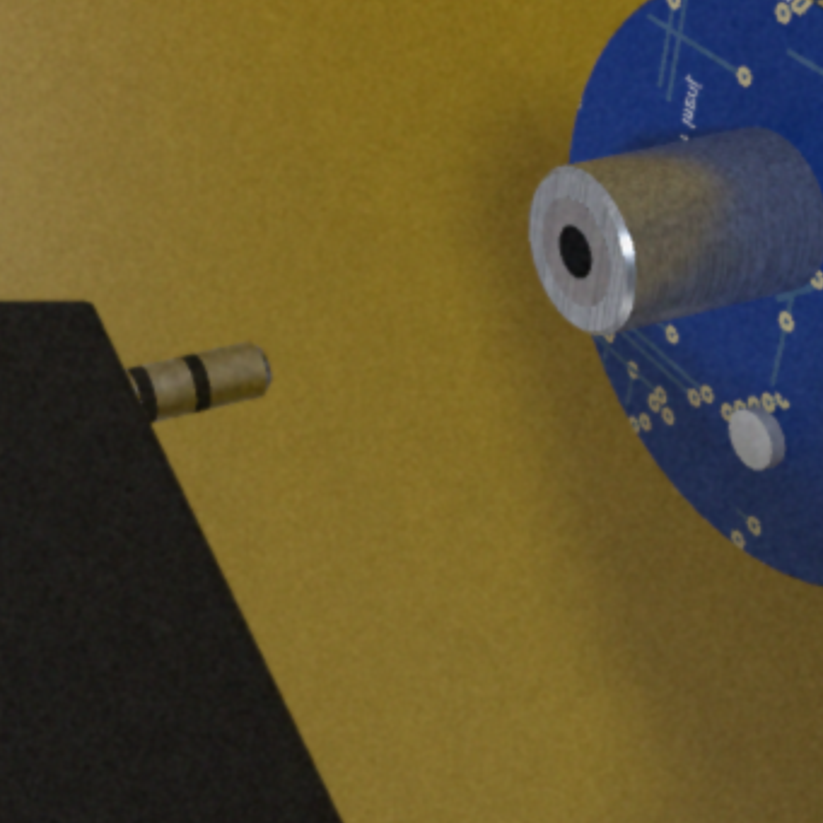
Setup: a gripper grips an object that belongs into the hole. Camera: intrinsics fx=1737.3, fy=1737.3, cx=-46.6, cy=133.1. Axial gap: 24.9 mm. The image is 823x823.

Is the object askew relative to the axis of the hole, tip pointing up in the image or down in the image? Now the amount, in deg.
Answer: 0°
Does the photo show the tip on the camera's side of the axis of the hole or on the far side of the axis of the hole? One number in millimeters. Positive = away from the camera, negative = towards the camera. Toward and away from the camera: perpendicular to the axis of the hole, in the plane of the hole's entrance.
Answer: -3.2
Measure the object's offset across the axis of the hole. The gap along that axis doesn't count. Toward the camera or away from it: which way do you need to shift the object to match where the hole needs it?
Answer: Away
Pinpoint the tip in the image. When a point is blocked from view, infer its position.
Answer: (262, 367)
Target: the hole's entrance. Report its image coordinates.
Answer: (575, 252)
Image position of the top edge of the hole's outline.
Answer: (568, 225)
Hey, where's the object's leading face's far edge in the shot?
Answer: (255, 368)
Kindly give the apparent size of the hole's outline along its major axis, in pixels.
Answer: 56
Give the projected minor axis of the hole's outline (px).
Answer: 30
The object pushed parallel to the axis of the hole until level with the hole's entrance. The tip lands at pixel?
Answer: (613, 285)
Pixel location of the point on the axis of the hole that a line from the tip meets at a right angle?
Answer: (233, 329)
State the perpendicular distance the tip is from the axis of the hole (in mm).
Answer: 4.2
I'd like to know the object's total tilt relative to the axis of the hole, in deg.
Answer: 0
